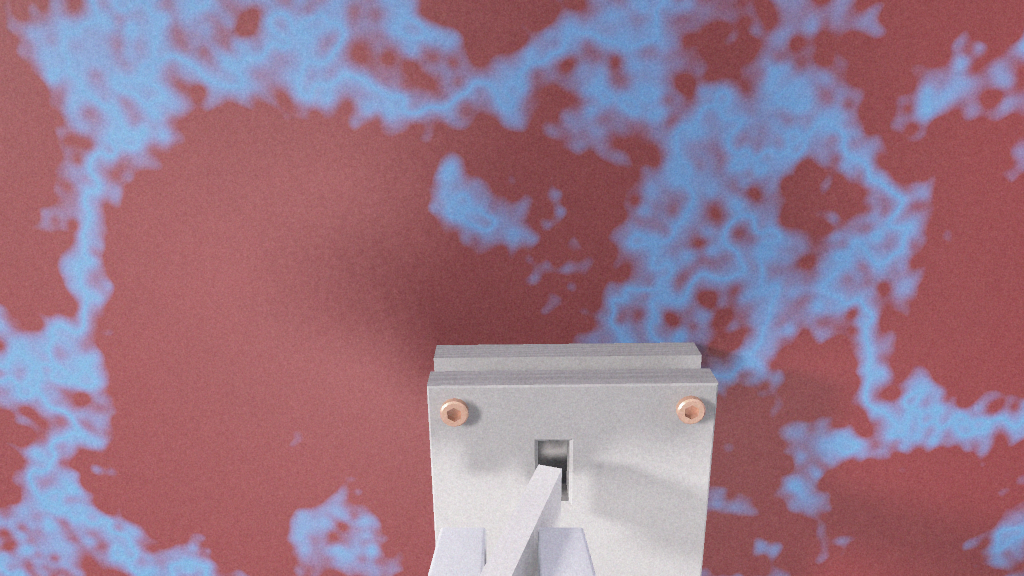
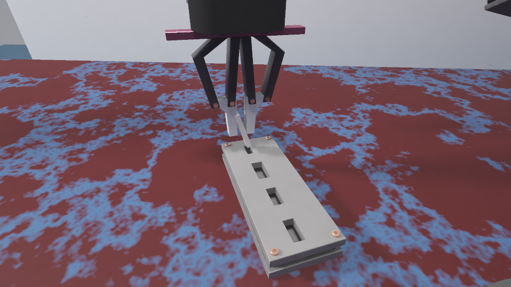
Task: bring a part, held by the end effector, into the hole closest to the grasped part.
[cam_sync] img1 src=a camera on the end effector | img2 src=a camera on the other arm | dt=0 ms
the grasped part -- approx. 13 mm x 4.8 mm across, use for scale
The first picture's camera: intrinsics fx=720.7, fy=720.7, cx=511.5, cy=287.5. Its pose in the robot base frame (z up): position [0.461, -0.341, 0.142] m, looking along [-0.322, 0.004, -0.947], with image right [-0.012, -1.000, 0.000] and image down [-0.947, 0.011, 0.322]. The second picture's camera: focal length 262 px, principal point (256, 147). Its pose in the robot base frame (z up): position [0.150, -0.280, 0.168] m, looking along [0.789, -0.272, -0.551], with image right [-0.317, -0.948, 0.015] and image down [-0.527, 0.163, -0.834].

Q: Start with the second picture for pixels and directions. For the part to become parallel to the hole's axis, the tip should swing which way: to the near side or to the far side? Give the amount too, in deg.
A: Near side, 5°
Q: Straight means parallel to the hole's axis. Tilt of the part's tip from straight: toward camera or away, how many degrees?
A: Away, 5°
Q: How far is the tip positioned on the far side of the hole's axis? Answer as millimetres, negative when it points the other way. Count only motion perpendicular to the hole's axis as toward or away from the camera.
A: 0
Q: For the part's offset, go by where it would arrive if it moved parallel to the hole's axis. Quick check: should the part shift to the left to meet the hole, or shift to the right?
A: It should shift to the right.
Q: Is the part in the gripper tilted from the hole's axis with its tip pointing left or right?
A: Right
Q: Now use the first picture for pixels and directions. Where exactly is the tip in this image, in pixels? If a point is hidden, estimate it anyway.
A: (550, 492)
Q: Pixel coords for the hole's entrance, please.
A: (553, 473)
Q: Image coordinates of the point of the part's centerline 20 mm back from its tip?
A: (520, 555)
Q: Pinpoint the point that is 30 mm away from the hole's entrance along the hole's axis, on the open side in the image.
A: (563, 572)
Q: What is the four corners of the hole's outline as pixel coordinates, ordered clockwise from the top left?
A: (537, 442), (569, 442), (568, 502), (538, 503)
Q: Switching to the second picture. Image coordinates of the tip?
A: (248, 144)
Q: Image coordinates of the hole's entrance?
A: (249, 149)
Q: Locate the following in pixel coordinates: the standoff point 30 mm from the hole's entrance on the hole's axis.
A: (249, 124)
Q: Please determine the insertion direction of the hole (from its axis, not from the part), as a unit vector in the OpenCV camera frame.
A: [-0.01, 0.83, 0.55]
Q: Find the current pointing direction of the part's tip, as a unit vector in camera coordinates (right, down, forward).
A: [0.28, 0.74, 0.61]
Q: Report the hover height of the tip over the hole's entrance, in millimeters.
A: 7 mm
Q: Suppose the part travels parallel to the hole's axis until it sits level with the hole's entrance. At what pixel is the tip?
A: (248, 149)
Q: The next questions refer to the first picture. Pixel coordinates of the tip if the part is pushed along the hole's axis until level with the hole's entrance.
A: (548, 473)
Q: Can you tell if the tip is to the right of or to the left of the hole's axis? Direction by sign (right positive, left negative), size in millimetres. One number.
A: -1
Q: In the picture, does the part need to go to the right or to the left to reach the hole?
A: It needs to go to the right.
